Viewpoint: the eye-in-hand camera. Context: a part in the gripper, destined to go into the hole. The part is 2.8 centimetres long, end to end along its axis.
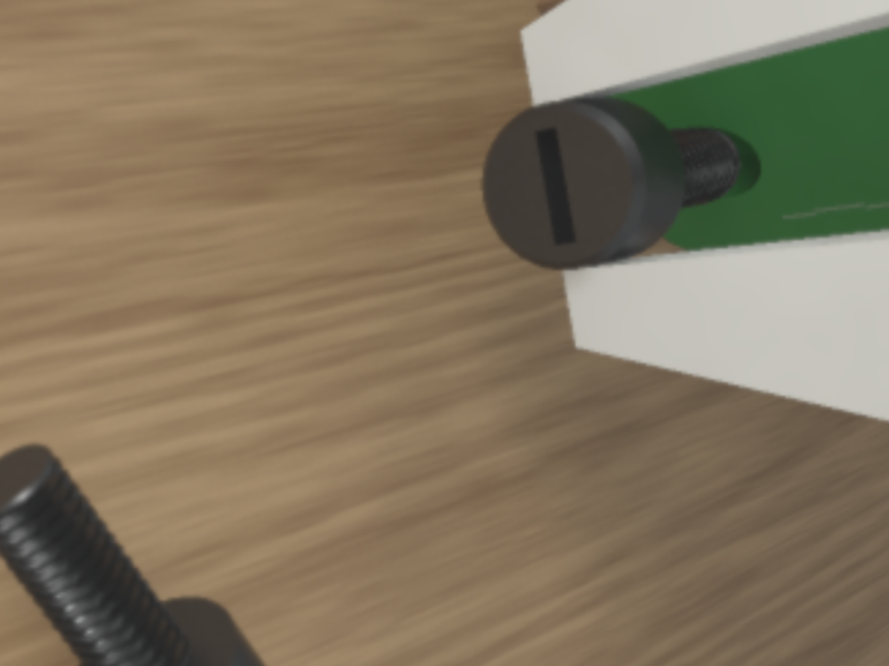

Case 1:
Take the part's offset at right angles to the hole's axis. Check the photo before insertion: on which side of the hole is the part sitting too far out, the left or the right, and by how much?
The left, 0.8 mm

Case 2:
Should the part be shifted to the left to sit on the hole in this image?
No

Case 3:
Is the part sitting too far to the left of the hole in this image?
Yes

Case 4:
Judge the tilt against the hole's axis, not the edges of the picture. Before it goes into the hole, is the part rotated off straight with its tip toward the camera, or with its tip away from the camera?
It's rotated with its tip away from the camera.

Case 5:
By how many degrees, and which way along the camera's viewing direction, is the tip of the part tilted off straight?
27° away from the camera

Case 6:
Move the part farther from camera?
Yes

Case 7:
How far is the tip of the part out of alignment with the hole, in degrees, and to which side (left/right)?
20 degrees, right
